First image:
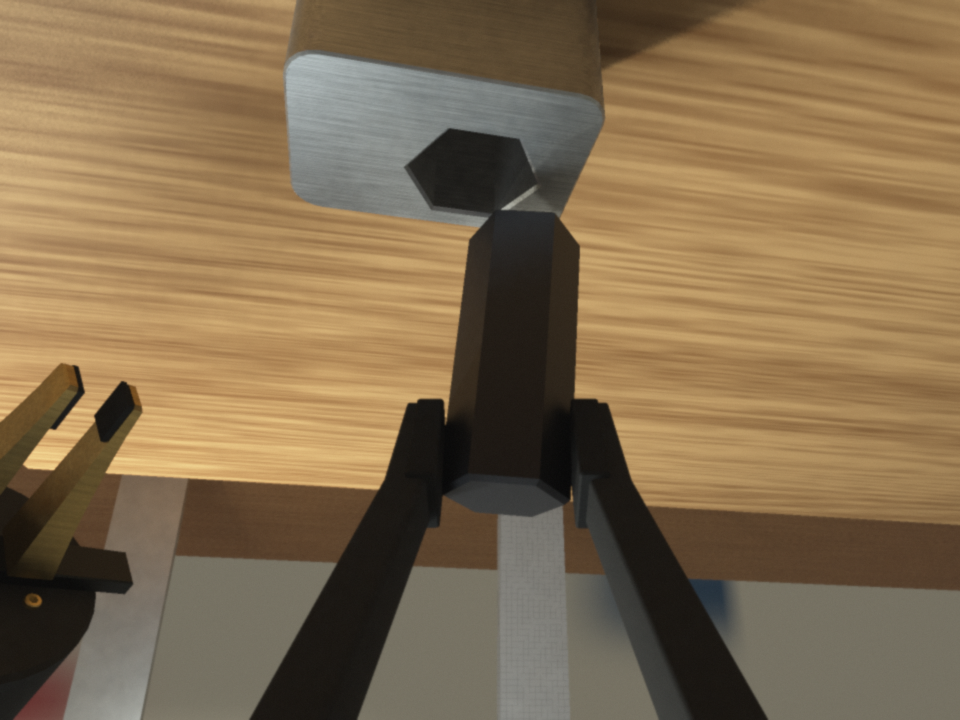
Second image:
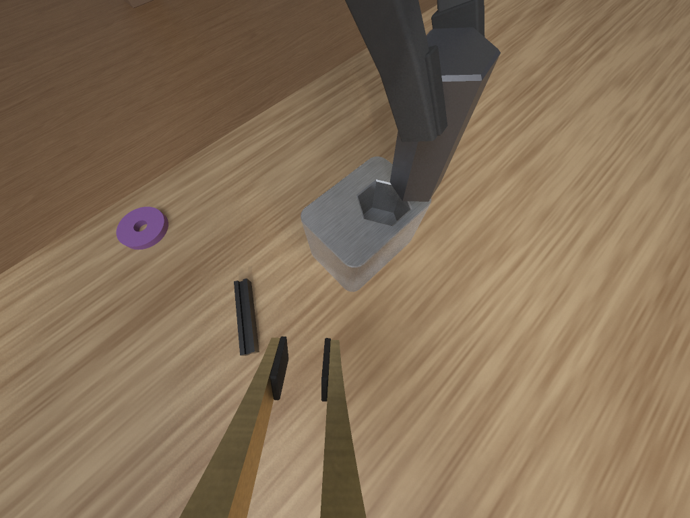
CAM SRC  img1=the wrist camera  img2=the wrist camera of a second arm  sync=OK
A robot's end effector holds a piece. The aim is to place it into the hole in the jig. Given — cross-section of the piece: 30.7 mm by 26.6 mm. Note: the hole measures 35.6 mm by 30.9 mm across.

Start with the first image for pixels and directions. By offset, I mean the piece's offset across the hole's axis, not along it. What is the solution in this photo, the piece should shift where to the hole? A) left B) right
A
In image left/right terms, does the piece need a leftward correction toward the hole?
Yes
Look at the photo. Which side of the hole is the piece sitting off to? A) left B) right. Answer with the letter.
B
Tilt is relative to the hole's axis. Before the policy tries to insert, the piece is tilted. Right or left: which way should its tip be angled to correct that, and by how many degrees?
Left, 4 degrees
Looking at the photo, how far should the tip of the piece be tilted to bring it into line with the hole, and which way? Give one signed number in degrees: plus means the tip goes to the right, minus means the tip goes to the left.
-4°
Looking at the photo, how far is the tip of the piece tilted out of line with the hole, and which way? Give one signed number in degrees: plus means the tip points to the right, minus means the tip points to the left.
4°
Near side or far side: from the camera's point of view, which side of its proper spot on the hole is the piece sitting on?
Far side
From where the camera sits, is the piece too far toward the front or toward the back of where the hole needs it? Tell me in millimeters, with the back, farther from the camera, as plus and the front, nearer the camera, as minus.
+11.8 mm
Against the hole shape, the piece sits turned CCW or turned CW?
CCW
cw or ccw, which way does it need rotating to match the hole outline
cw
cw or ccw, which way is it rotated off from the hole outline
ccw
